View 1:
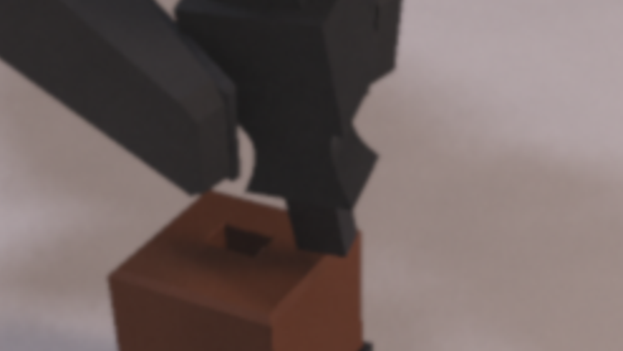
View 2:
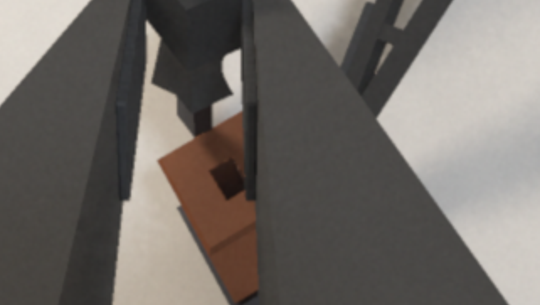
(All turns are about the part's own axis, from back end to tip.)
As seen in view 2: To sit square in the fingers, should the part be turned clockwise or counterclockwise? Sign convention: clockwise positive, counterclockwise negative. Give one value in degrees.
31.2

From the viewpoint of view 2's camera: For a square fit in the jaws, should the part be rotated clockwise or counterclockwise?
Clockwise

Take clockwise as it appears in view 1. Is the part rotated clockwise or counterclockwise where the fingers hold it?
Counterclockwise
